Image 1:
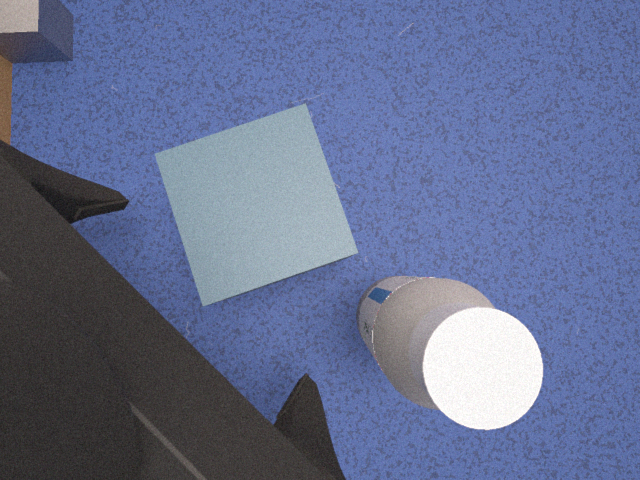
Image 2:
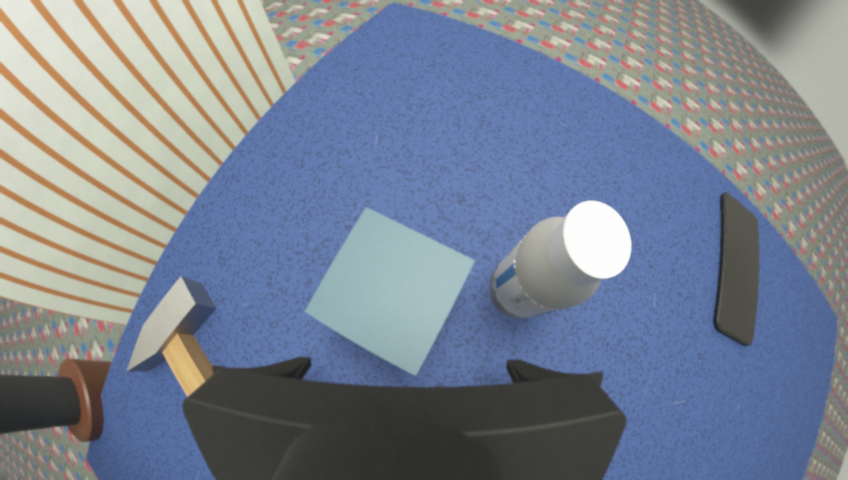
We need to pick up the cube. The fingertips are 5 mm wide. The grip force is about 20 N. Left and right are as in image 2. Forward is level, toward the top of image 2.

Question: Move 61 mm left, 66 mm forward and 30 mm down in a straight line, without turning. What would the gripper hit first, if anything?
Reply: The cube
